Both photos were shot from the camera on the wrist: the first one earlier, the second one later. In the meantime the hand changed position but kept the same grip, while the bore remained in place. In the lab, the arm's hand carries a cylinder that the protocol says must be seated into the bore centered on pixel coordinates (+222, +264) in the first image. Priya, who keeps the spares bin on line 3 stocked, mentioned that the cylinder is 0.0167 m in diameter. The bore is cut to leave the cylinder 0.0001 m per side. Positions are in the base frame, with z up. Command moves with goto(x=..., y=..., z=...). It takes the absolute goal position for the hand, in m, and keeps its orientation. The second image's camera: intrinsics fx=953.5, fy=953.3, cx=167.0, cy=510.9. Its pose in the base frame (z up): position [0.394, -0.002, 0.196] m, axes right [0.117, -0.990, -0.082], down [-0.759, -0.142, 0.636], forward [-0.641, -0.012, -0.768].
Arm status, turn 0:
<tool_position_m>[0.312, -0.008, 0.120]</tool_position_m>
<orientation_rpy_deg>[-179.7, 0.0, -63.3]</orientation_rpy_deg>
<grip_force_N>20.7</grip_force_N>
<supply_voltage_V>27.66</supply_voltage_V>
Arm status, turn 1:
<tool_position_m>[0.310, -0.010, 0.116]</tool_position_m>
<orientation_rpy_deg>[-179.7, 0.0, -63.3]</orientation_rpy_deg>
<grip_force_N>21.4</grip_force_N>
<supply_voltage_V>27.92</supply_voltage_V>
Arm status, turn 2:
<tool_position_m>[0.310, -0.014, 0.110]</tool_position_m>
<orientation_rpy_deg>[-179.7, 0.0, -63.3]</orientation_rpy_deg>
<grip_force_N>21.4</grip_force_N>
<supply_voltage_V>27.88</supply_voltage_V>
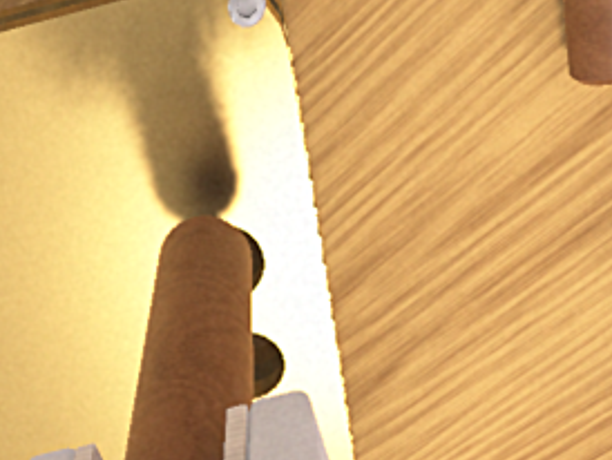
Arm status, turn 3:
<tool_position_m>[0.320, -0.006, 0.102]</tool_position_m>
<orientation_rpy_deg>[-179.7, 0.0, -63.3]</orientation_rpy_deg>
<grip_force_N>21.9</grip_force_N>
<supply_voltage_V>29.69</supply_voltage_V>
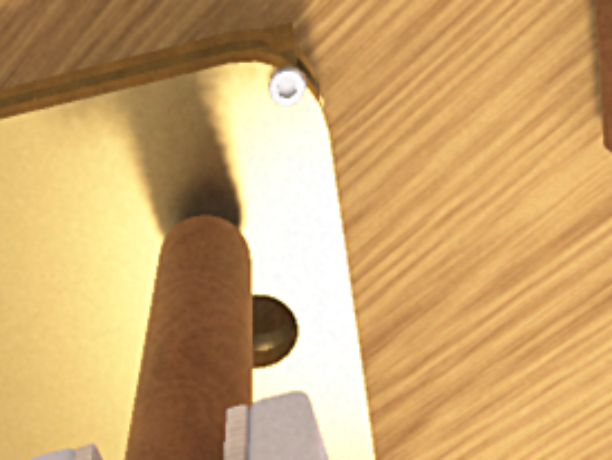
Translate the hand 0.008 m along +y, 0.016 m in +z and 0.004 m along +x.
goto(x=0.324, y=0.002, z=0.118)
